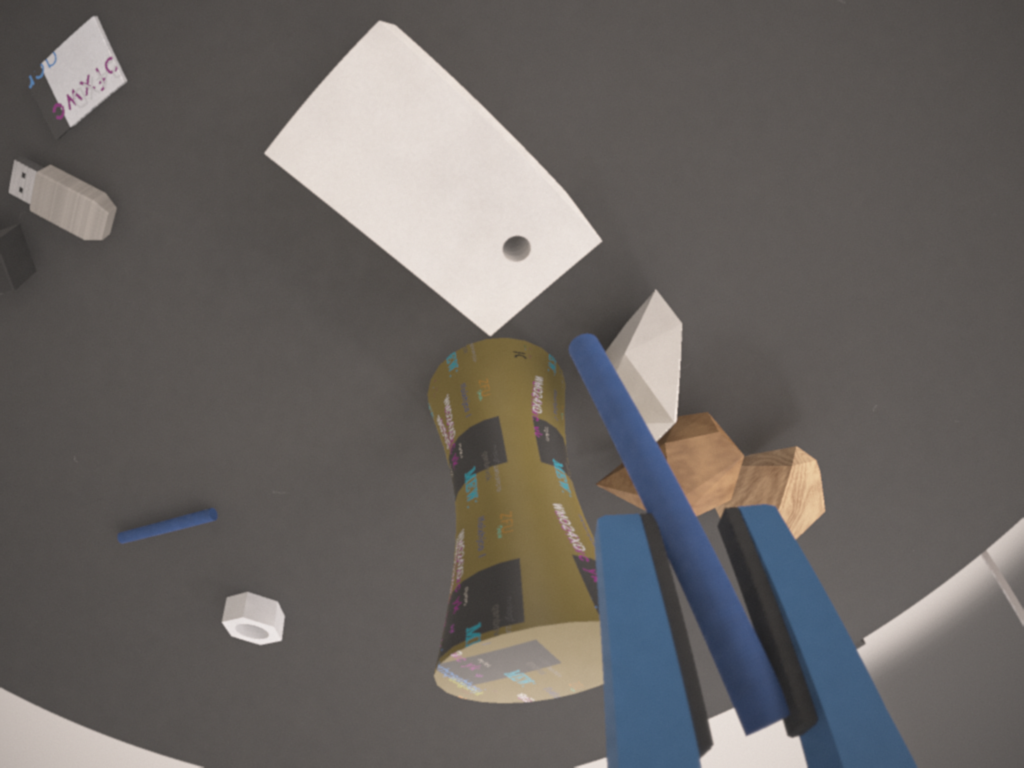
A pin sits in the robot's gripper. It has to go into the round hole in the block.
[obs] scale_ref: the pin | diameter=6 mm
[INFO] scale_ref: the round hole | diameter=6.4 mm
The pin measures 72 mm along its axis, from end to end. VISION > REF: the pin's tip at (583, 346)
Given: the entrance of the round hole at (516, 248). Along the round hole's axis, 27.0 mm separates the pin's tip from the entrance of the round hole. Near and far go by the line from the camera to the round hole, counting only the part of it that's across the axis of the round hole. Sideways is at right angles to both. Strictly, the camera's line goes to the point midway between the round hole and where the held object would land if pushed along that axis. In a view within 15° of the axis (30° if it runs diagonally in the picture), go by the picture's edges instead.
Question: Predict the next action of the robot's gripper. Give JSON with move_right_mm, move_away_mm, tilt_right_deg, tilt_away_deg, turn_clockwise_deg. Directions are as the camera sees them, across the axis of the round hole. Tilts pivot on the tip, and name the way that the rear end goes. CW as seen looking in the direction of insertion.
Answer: {"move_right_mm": -5.3, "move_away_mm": -11.5, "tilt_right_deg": -4, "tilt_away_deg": -4, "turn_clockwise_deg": 0}

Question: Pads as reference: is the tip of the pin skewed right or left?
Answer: Left
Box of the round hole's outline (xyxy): [502, 235, 531, 261]
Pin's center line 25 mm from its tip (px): (633, 440)
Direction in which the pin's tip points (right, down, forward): [-0.22, -0.64, 0.74]
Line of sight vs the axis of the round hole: 25°
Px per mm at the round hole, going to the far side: 4.1
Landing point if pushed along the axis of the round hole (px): (555, 282)
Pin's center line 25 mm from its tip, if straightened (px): (621, 437)
